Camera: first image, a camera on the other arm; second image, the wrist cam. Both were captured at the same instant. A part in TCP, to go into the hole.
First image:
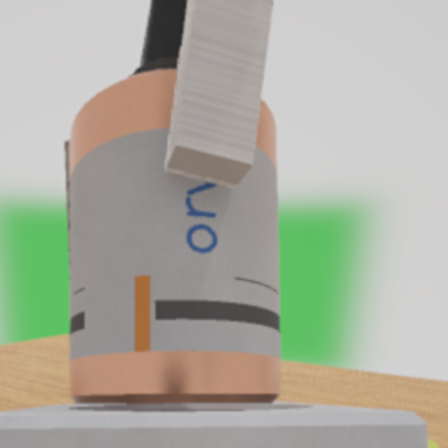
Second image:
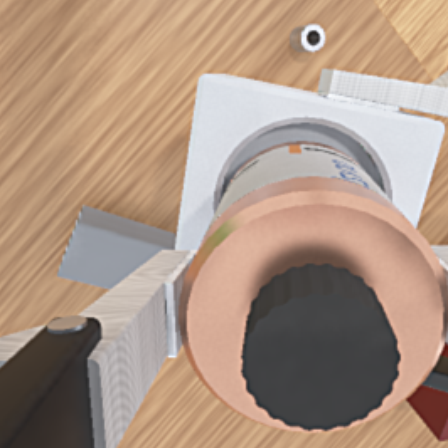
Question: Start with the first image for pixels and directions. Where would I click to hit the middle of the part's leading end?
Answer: (174, 403)

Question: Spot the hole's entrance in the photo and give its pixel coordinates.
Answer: (188, 406)

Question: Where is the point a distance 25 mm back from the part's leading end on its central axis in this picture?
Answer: (173, 307)

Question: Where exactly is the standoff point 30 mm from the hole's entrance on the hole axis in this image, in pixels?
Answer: (187, 290)

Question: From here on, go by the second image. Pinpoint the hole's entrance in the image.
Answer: (303, 207)

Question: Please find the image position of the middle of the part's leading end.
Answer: (300, 218)

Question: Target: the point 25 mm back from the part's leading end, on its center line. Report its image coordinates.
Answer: (304, 244)

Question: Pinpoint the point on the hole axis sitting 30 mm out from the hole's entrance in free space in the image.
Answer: (311, 239)

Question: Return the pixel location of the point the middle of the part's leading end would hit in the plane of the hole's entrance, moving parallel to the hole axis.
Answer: (300, 217)

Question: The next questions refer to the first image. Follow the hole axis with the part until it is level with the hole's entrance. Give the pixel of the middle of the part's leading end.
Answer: (174, 406)

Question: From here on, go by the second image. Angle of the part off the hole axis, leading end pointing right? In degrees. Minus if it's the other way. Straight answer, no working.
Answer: 1

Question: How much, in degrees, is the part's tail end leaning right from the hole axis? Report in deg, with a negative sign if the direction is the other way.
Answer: -1

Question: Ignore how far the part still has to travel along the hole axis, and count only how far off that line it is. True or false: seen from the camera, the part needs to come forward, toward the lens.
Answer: True

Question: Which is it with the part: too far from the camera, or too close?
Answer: Too far from the camera, 3.1 mm.

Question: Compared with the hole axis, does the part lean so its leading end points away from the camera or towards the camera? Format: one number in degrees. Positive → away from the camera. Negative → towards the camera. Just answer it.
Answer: 1

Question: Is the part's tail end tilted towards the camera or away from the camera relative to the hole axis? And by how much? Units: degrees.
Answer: 1° towards

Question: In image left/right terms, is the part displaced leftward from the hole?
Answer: Yes

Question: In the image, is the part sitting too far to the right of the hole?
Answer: No

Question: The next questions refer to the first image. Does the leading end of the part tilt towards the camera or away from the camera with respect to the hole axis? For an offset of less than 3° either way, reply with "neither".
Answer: neither

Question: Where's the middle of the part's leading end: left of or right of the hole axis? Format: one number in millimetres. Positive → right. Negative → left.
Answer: -3.6

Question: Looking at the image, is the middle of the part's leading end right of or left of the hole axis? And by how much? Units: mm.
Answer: 3.6 mm left
